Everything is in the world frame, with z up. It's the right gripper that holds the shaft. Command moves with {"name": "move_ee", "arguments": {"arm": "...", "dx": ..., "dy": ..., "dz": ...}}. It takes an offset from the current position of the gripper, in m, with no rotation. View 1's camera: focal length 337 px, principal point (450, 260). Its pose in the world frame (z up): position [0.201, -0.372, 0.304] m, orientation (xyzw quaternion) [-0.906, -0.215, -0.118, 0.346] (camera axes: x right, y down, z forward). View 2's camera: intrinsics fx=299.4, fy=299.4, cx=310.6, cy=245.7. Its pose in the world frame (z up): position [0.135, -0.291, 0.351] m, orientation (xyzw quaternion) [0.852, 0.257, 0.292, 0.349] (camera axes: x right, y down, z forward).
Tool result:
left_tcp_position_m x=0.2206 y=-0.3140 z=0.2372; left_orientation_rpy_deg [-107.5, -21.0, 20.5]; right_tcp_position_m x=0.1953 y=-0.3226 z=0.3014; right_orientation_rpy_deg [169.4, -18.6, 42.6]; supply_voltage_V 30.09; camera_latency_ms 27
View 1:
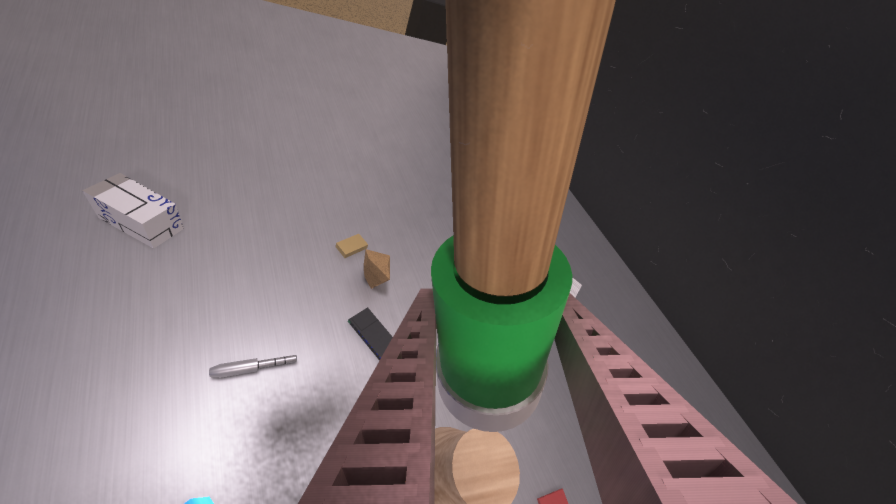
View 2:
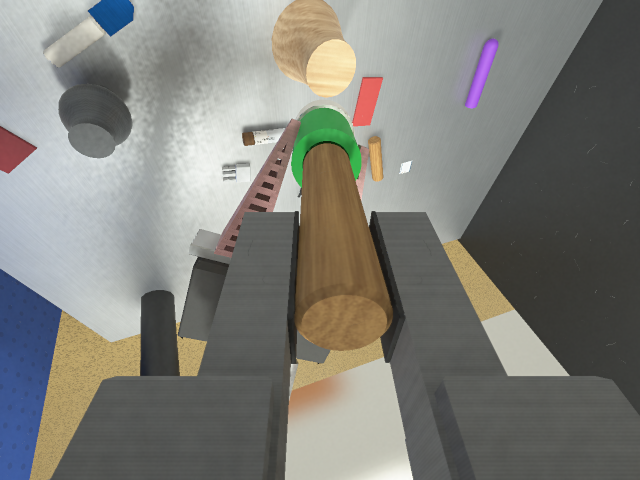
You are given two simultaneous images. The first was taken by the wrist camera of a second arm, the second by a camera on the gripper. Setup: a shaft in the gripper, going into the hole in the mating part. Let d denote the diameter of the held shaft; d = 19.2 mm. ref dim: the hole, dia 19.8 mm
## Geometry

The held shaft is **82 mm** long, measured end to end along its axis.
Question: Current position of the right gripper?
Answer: x=0.1953 y=-0.3226 z=0.3014
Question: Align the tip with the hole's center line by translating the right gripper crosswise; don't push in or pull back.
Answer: {"name": "move_ee", "arguments": {"arm": "right", "dx": 0.0000, "dy": 0.0000, "dz": 0.0000}}
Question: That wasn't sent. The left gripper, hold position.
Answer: {"name": "move_ee", "arguments": {"arm": "left", "dx": 0.0000, "dy": 0.0000, "dz": 0.0000}}
